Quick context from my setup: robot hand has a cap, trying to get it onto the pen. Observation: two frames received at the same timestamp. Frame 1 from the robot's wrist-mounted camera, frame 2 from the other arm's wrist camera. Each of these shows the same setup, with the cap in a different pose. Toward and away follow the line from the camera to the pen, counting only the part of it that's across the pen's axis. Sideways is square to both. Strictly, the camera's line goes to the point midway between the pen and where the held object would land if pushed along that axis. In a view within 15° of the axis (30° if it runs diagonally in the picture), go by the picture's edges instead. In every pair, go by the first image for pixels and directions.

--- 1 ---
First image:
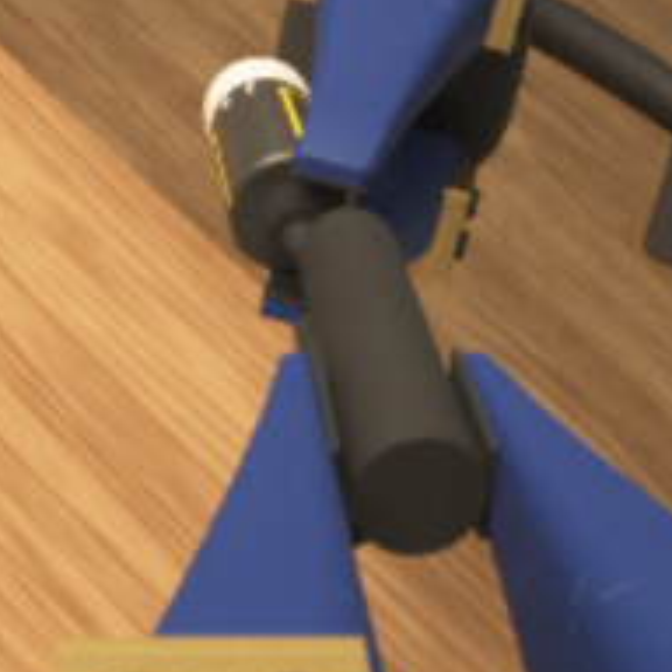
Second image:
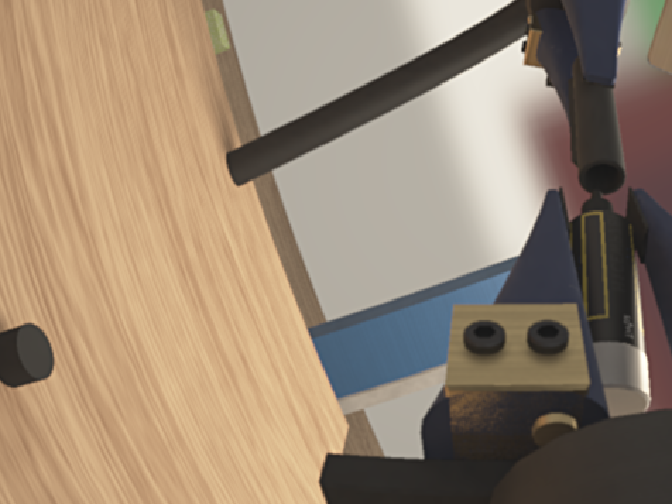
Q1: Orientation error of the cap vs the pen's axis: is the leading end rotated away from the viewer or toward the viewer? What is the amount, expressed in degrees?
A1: 1° away
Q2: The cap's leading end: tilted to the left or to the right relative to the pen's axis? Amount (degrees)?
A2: 2° right
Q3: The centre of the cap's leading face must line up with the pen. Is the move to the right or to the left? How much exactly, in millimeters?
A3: 4.9 mm left
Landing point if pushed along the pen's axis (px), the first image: (347, 253)

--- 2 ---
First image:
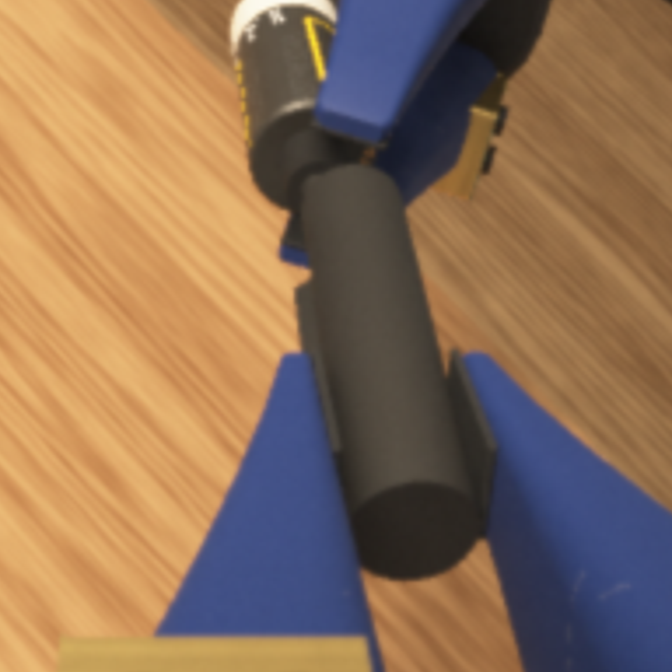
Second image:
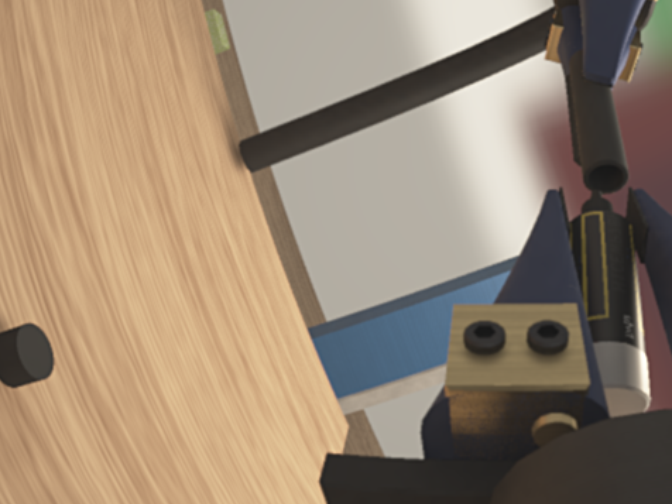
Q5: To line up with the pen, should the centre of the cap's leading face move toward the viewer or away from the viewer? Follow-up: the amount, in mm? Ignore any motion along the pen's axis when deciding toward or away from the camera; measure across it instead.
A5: 1.2 mm away
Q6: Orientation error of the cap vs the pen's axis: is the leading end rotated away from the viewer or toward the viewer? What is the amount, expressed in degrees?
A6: 3° toward
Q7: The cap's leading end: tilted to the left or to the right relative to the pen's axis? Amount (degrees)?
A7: 1° right
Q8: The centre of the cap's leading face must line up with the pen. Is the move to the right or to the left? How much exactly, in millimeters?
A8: 3.5 mm left
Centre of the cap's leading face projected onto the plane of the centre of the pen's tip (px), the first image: (348, 196)

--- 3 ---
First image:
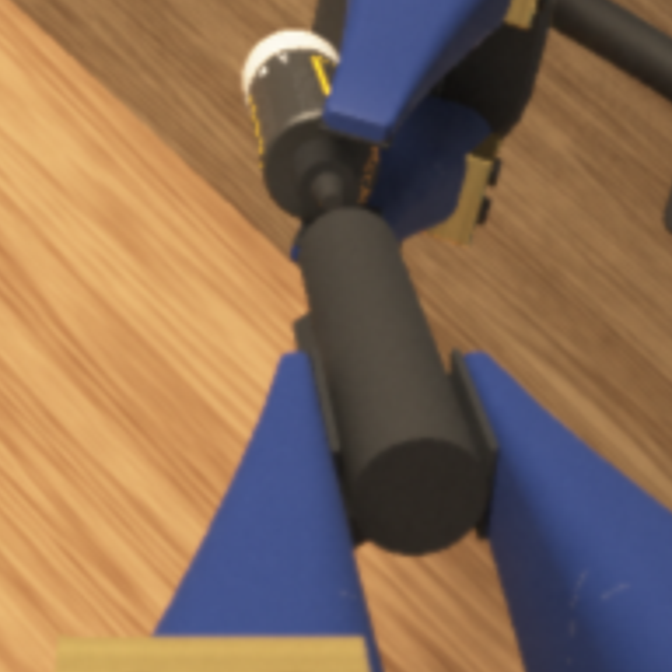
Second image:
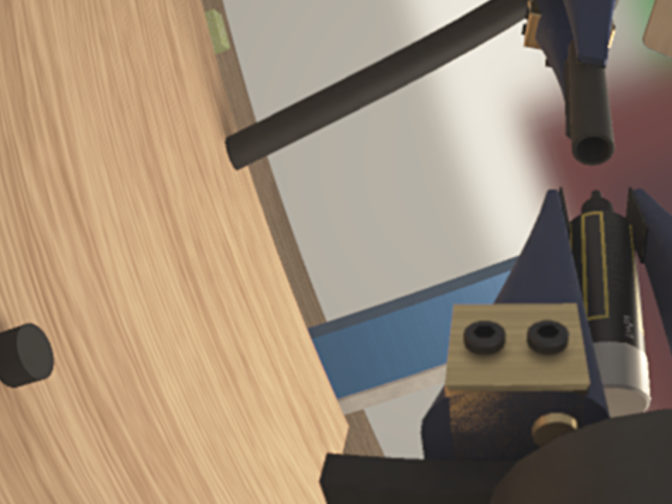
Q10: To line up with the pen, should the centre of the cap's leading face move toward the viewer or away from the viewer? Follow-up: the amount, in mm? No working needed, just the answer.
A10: 0.0 mm
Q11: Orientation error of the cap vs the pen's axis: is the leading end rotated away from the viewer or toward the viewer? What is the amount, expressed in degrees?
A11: 0°
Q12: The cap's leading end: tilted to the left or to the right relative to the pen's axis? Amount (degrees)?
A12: 0°
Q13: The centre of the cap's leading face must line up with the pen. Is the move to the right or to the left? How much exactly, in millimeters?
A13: 0.0 mm
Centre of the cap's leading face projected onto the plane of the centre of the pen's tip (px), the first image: (332, 203)
